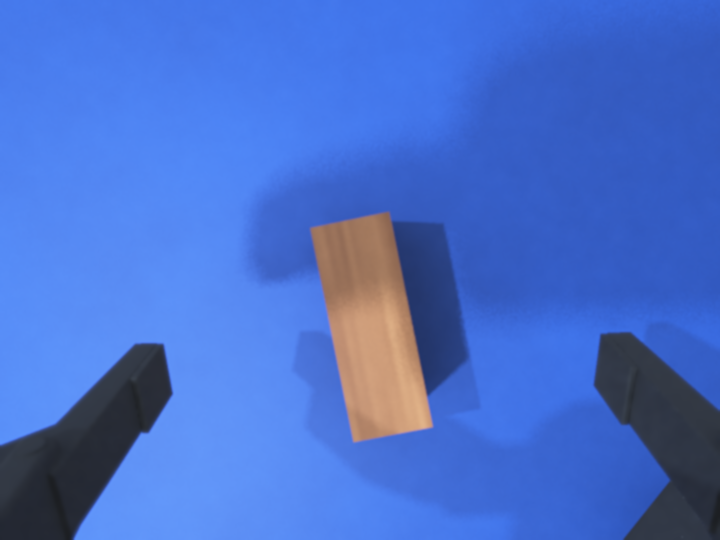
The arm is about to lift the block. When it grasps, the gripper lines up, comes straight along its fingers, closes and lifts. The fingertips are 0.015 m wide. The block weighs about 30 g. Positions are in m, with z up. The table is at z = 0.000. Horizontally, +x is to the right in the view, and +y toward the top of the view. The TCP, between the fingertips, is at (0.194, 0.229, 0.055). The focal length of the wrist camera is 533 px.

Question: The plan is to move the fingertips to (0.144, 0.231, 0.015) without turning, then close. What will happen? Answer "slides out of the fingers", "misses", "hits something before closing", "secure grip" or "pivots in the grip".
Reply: hits something before closing
